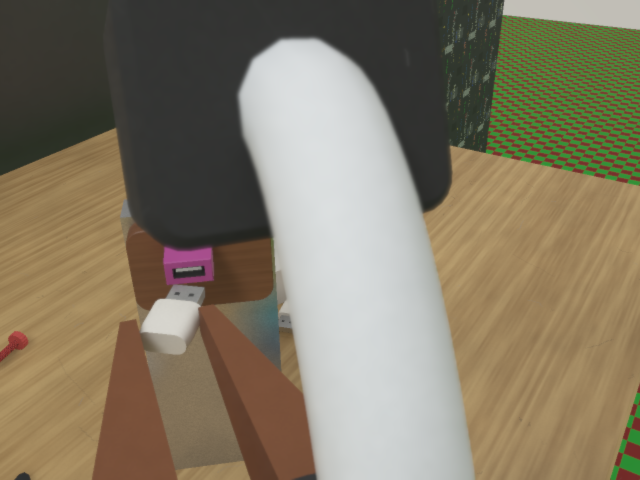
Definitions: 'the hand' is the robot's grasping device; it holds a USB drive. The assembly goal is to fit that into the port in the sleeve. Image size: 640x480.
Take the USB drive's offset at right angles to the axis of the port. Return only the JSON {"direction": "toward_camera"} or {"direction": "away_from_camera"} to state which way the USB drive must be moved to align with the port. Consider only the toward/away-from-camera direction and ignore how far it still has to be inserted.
{"direction": "toward_camera"}

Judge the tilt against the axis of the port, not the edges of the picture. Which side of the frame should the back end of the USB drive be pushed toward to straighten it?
Right

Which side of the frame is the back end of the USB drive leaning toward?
Left

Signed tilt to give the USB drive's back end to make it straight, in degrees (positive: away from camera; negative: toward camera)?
-2.1°

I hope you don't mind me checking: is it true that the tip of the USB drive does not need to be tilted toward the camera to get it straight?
Yes
